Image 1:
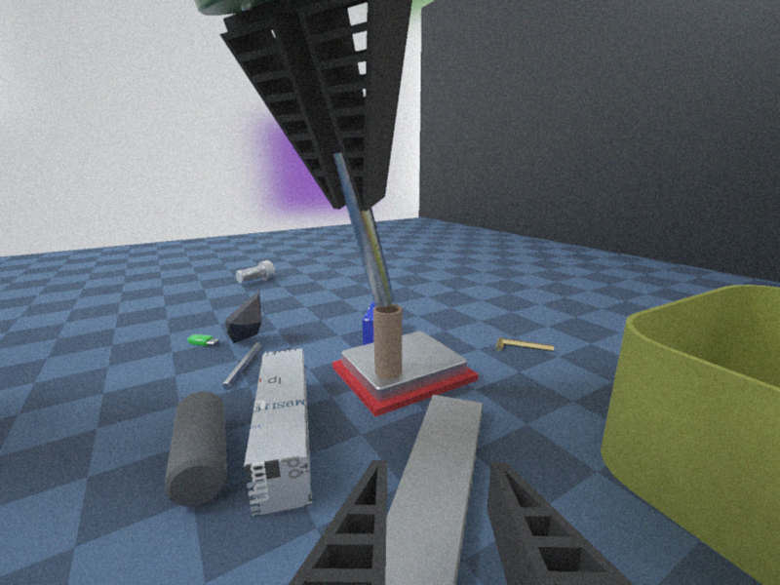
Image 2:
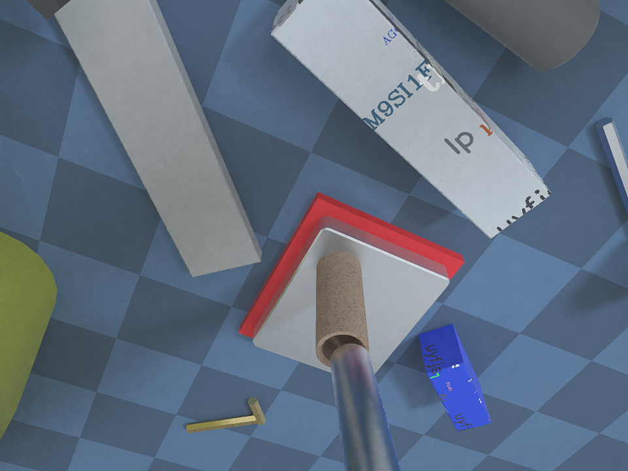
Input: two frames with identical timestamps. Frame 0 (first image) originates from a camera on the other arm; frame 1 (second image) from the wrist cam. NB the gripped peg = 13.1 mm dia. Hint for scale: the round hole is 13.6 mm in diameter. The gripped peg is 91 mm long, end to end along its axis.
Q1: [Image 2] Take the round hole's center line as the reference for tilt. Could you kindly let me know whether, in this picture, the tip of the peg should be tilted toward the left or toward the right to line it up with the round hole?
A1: The tip should be tilted toward the right.
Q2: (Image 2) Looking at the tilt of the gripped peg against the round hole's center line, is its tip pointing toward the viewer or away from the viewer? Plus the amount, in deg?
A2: 16.8° away
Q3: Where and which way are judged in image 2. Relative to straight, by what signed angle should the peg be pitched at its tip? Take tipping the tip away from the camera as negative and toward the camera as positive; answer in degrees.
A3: +16.8°
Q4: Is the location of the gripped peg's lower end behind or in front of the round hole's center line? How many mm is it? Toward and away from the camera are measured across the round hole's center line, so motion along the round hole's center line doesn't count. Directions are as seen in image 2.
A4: 0.2 mm behind
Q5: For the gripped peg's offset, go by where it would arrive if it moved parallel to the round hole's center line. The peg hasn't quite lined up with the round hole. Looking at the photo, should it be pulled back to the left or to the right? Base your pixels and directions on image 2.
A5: It should be pulled back to the left.
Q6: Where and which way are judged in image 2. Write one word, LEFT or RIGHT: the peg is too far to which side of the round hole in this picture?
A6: RIGHT
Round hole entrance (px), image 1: x=387, y=308
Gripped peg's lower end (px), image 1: x=384, y=301
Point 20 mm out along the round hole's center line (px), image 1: x=387, y=277
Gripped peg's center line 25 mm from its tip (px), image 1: x=374, y=265
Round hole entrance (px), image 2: x=342, y=350
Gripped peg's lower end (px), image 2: x=350, y=361
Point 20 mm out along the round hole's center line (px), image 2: x=344, y=399
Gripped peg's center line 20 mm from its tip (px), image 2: x=357, y=397
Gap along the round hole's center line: 4.6 mm
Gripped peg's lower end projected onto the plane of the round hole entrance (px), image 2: x=349, y=351
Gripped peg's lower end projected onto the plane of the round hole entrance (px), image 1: x=384, y=308
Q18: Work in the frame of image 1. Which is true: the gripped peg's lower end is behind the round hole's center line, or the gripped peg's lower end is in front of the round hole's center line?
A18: Behind
